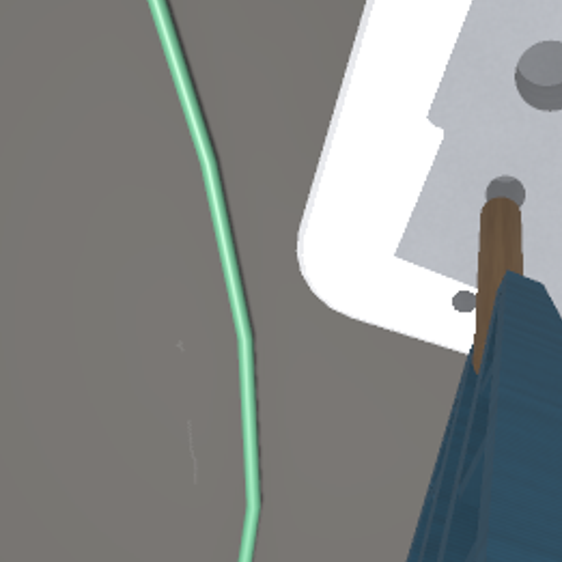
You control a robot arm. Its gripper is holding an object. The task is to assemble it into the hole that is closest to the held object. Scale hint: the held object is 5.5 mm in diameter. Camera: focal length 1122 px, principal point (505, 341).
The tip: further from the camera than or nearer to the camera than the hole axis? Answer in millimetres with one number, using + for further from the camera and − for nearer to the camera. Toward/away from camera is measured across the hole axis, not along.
-1

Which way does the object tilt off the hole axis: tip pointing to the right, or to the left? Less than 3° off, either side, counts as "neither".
neither
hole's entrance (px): (505, 194)
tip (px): (500, 216)
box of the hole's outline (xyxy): [485, 175, 525, 213]
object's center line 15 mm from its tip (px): (500, 261)
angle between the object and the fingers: 0°
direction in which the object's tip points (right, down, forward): [0.00, -0.47, 0.88]
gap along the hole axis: 12 mm
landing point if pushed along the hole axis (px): (501, 185)
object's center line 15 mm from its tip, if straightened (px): (500, 261)
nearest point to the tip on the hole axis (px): (505, 225)
